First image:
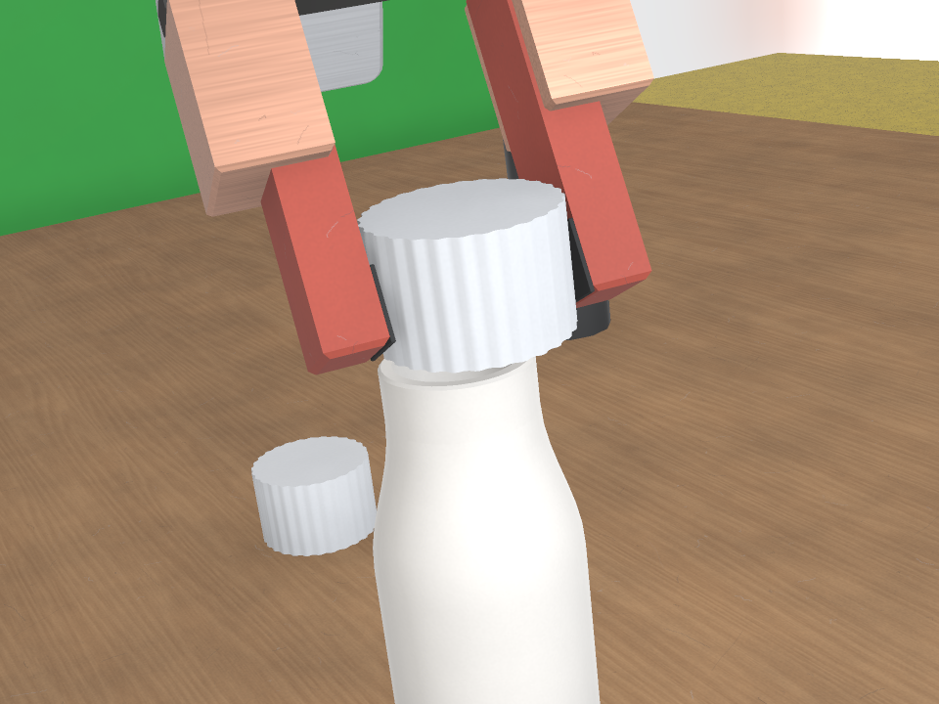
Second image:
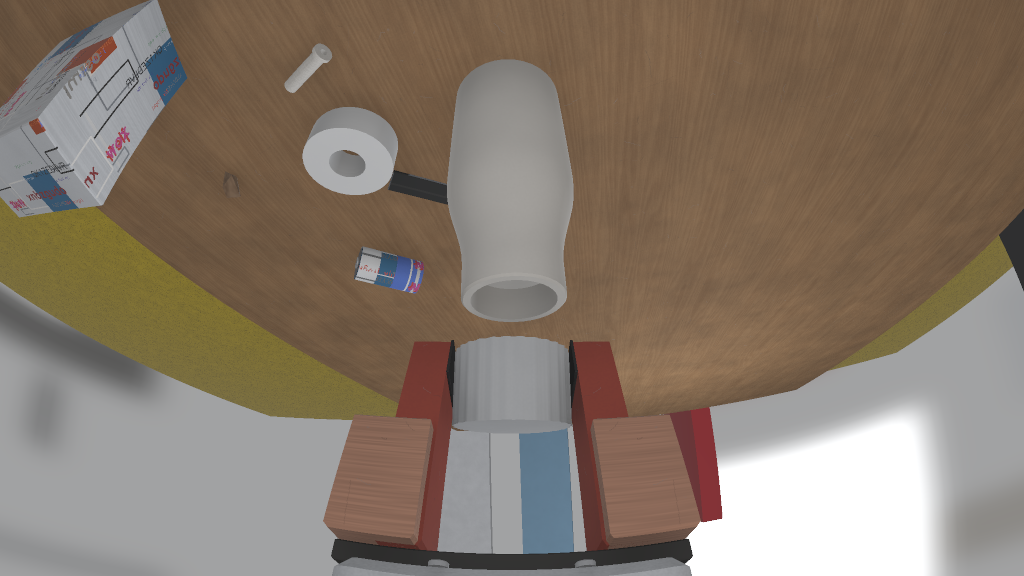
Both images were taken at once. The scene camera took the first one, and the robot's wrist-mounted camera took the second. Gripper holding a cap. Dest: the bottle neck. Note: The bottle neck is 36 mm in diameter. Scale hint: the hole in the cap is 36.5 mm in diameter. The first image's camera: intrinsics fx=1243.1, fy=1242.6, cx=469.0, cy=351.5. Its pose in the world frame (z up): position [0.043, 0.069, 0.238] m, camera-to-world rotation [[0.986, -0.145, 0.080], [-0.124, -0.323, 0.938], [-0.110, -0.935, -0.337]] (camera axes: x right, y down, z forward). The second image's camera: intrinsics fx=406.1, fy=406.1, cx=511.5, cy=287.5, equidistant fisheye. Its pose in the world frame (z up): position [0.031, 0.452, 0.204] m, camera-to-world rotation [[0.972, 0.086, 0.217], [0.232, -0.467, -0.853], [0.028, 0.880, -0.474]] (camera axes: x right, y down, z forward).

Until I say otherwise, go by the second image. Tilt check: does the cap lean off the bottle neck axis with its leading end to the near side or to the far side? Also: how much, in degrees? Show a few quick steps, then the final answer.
If it were straight, the cap would be seen about 71° from end-on
It's seen about 73° from end-on
Its rear end leans 73 - 71 = 2° to the far side, so its leading end points to the near side
So: 2 degrees to the near side
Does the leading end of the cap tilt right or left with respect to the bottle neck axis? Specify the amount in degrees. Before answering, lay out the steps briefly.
Leading end at (511, 354)
20 mm back along its center line: (511, 408)
If it were straight, that would be at (513, 407)
The difference has a component of 1.6 px left
At about 2.82 px/mm, that's 1.6 / 2.82 = 0.6 mm
Its rear end leans asin(0.6 / 20) = 2° that way, so its leading end points right
So: 2 degrees right
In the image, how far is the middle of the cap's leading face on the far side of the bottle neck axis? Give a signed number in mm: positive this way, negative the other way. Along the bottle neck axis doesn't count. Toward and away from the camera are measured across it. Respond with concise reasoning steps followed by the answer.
The second image: leading end at (511, 354), bottle neck at (514, 301)
The first image: leading end at (477, 332), bottle neck at (456, 357)
Let g be the gap along the axis, d the offset away from the second image's camera, and s the offset to the right in the second image
s ≈ -1.4 mm
In the second image it looks 19.7 mm out along the axis: 0.9 g + 0.44 d = 19.7
In the first image it looks 4.8 mm out along the axis: 0.94 g - 0.32 d + 0.11 s = 4.8
Solving: g = 12.1 mm, d = 20.0 mm
So: +20.0
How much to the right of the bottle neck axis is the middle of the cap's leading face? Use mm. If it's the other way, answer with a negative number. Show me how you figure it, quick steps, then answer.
Leading end at (511, 354), bottle neck at (514, 301)
Gap along the axis ≈ 12.1 mm
Pushed straight on, it lands at (511, 324)
Its miss has a component of 3.8 px left
Scale that way ≈ 2.78 px/mm
Offset = 3.8 / 2.78 = 1.4 mm
So: -1.4
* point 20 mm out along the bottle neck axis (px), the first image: (445, 273)
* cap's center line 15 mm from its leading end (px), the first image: (468, 264)
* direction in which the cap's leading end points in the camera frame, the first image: [0.13, 0.92, 0.37]
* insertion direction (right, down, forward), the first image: [0.11, 0.94, 0.34]
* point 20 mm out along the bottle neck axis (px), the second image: (516, 357)
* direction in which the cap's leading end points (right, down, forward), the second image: [0.00, -0.89, 0.45]
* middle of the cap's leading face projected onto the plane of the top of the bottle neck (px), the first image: (483, 385)
